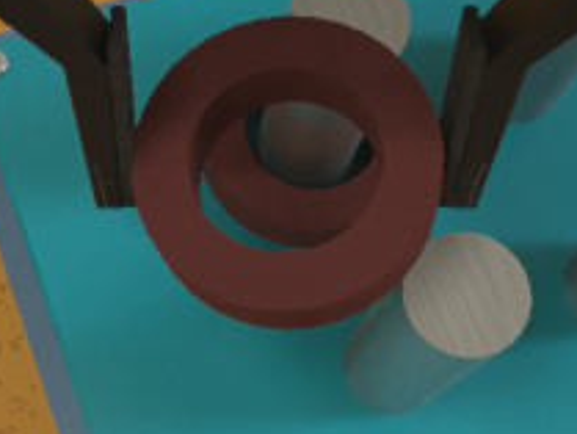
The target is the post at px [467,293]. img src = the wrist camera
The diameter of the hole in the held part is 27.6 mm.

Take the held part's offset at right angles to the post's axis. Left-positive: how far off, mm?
28 mm
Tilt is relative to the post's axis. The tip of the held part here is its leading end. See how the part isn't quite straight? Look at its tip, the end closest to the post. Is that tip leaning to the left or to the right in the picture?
Right
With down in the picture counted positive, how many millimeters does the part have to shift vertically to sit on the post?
15 mm
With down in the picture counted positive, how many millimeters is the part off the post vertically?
-15 mm
